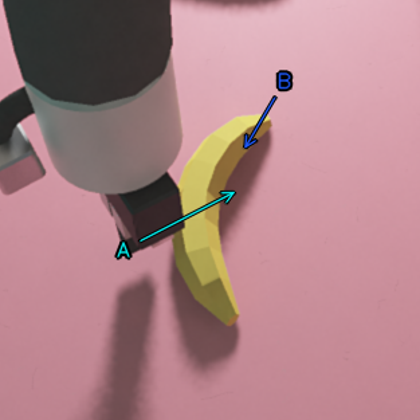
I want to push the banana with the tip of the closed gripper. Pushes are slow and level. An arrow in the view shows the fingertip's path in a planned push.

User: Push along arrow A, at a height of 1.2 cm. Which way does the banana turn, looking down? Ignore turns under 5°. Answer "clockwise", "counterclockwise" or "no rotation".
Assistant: counterclockwise
